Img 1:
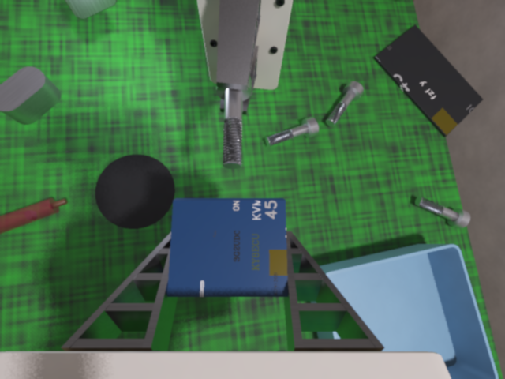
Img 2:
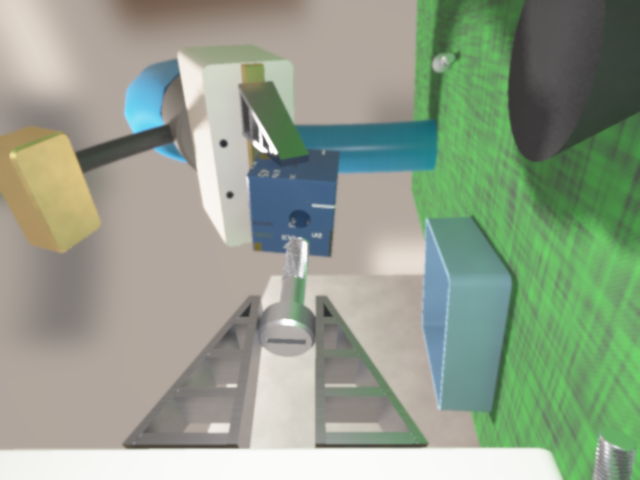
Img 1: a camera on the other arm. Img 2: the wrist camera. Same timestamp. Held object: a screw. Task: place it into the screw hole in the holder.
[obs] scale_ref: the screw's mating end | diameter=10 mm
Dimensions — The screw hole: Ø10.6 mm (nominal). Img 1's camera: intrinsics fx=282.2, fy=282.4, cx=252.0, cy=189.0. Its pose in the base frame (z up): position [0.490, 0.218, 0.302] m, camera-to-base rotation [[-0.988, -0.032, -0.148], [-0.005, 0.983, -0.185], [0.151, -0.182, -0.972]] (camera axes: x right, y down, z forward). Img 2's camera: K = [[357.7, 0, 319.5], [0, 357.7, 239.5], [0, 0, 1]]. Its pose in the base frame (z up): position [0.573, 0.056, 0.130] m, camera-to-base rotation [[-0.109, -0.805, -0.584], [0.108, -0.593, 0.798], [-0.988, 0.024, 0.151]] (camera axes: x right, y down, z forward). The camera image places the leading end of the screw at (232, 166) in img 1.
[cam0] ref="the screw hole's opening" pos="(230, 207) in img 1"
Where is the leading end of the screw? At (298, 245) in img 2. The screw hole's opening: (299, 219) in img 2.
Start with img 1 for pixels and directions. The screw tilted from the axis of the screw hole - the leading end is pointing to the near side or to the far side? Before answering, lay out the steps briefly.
Leading end at (232, 166)
30 mm back along its center line: (233, 113)
If it were straight, that would be at (233, 111)
The difference has a component of 1.2 px to the far side
At about 0.9 px/mm, that's 1.2 / 0.9 = 1.3 mm
Its back end leans asin(1.3 / 30) = 2° that way, so its leading end points to the near side
Final answer: near side
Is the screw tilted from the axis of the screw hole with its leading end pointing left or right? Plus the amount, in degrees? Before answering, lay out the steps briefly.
Leading end at (232, 166)
30 mm back along its center line: (233, 113)
If it were straight, that would be at (233, 111)
The difference has a component of 0.3 px right
At about 1.88 px/mm, that's 0.3 / 1.88 = 0.2 mm
Its back end leans asin(0.2 / 30) = 0° that way
Final answer: 0°
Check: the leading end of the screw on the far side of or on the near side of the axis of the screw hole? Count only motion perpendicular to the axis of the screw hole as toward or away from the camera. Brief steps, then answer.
Img 1: leading end at (232, 166), screw hole at (230, 207)
Img 2: leading end at (298, 245), screw hole at (299, 219)
Let g be the gap along the axis, d the offset away from img 1's camera, and s the offset to the right in img 1
s ≈ 0.3 mm
In img 1 it looks 20.7 mm out along the axis: 0.99 g - 0.15 d = 20.7
In img 2 it looks 2.2 mm across the axis (right is positive): 0.97 d + 0.25 s = 2.2
Solving: g = 21.2 mm, d = 2.2 mm
Final answer: far side
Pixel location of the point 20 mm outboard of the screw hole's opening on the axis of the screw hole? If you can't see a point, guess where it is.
(231, 167)
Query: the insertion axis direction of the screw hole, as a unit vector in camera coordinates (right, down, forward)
[0.00, 0.98, -0.21]
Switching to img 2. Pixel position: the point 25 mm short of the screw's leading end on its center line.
(293, 285)
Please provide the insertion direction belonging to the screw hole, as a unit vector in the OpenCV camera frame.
[0.08, -0.59, 0.80]
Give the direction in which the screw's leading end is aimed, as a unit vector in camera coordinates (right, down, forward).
[0.03, -0.60, 0.80]
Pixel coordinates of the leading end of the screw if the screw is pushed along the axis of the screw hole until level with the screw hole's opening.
(304, 219)
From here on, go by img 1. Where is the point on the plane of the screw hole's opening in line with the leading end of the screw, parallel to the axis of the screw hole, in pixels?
(231, 207)
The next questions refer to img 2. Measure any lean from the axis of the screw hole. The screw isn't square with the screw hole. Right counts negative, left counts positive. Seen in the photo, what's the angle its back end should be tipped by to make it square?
3°
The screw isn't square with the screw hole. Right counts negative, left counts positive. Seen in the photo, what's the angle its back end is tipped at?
-3°
